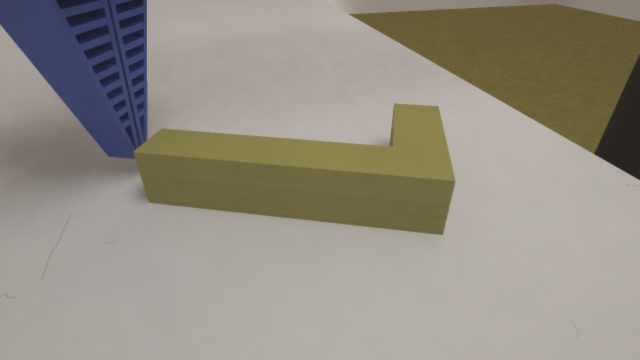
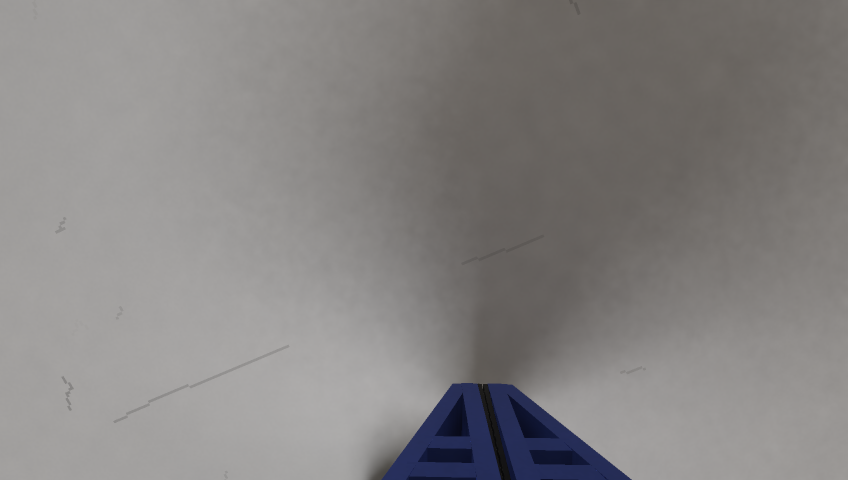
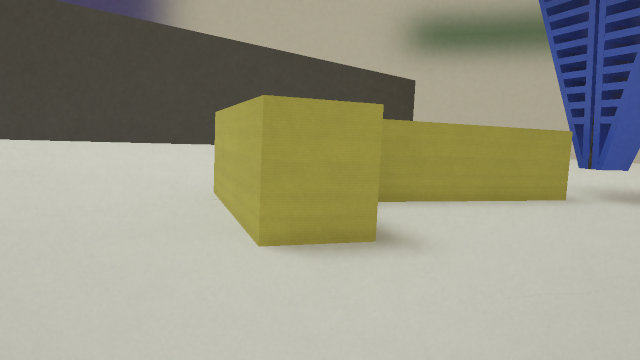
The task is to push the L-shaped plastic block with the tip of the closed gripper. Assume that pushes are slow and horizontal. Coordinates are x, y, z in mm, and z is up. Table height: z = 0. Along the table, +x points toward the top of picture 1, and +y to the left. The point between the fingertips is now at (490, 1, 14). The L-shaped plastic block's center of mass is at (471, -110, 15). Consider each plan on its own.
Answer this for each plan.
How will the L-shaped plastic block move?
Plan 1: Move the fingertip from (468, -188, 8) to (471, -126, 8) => It slides along with almost no turn.
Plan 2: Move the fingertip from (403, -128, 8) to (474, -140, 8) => It slides, and turns counterclockwise by about 25° (seen from above).
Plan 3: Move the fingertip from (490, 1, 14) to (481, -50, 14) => It slides along with almost no turn.
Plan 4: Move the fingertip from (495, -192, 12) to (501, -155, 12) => It slides, and turns counterclockwise by about 10° (seen from above).
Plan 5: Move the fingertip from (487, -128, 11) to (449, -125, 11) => It slides, and turns clockwise by about 20° (seen from above).
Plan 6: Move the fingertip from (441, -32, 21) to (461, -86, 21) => It slides, and turns clockwise by about 10° (seen from above).
